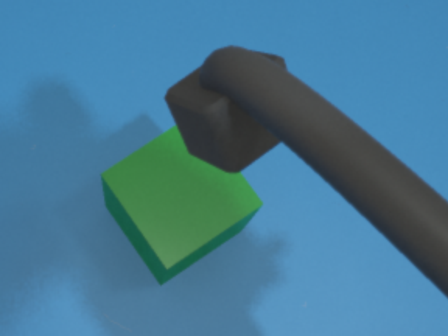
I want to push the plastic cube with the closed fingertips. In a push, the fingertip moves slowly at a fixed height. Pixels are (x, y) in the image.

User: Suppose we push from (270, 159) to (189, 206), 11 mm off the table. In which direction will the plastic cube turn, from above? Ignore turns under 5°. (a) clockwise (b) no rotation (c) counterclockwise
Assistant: b

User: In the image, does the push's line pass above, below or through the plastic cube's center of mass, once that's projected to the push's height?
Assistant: Through it

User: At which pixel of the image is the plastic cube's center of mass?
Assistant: (177, 205)
